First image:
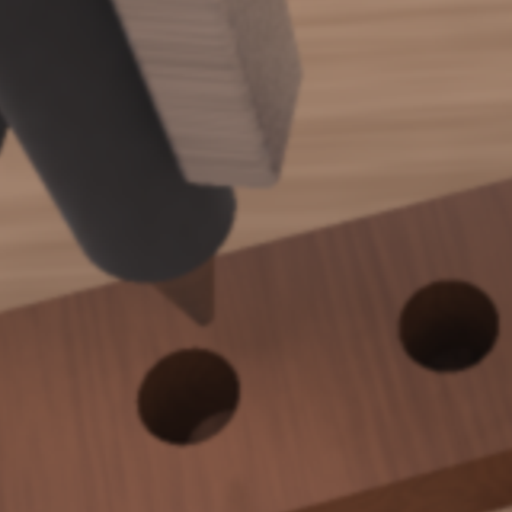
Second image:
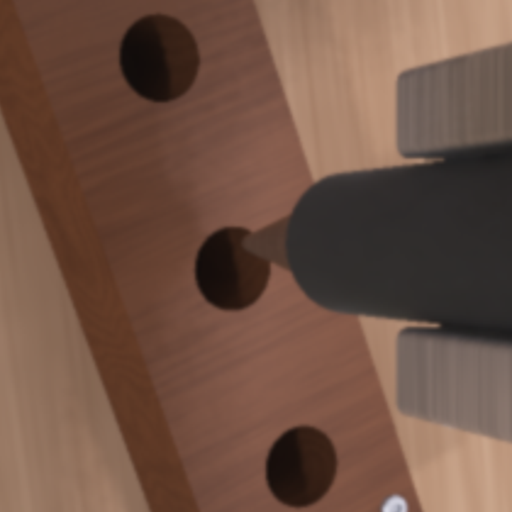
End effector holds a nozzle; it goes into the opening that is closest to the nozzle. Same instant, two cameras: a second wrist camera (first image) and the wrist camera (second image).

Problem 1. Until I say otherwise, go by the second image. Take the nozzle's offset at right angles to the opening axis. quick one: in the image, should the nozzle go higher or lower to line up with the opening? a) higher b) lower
b
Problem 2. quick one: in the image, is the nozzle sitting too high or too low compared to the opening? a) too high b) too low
a
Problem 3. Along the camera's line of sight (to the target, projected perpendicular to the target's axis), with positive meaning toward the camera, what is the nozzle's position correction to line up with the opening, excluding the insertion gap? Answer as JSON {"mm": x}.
{"mm": -5}
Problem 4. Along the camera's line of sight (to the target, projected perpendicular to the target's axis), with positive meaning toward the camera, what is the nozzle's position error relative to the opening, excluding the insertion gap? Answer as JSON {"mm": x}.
{"mm": 5}
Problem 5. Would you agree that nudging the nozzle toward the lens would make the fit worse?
Yes
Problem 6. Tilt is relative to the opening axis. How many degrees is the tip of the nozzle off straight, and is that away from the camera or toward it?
2°, away from the camera
